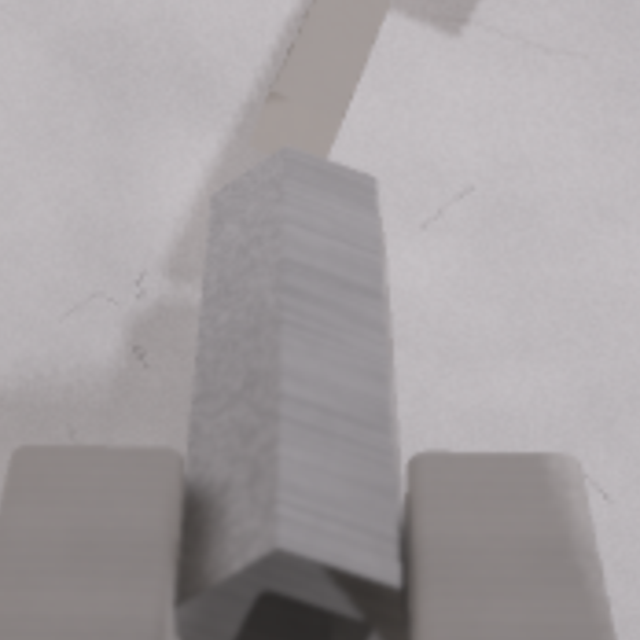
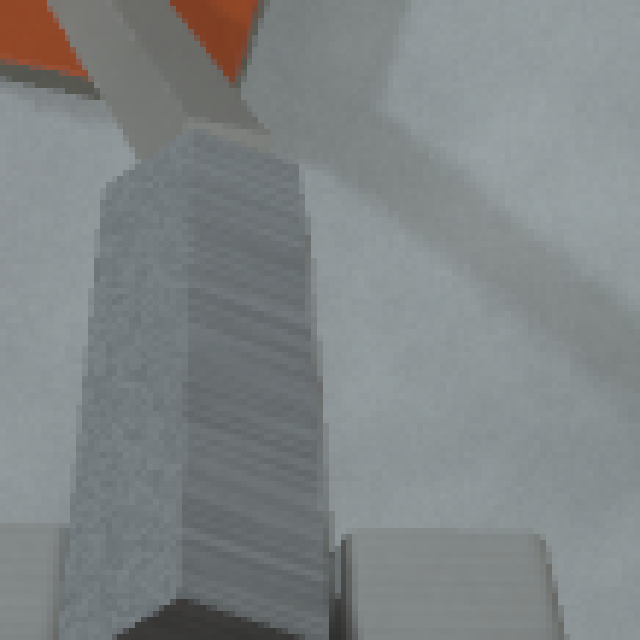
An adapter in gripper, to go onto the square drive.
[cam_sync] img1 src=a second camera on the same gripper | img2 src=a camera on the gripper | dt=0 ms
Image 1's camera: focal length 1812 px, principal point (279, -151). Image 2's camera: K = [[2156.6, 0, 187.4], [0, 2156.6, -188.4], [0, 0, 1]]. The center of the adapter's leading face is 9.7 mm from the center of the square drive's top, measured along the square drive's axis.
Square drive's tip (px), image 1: (294, 133)
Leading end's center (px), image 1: (299, 224)
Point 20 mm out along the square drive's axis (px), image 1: (220, 303)
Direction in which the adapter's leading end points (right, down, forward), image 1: [0.02, -0.37, 0.93]
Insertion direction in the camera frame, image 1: [0.27, -0.47, 0.84]
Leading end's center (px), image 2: (208, 224)
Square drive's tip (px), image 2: (216, 169)
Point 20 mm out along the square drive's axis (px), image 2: (302, 299)
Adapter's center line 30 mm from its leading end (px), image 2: (204, 548)
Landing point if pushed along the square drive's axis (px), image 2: (172, 165)
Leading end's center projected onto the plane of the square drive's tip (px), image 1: (331, 146)
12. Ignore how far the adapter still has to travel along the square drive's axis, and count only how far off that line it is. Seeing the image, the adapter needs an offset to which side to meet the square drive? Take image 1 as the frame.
The left
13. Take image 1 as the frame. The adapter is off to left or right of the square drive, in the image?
Right
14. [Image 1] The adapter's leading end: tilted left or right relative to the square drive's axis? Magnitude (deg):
Left, 12°
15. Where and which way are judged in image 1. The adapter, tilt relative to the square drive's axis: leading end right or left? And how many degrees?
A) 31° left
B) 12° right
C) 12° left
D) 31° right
C
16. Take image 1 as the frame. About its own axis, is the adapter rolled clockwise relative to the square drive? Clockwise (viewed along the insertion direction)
Yes
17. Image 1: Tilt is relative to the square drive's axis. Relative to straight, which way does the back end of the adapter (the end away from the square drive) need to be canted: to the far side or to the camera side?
Far side
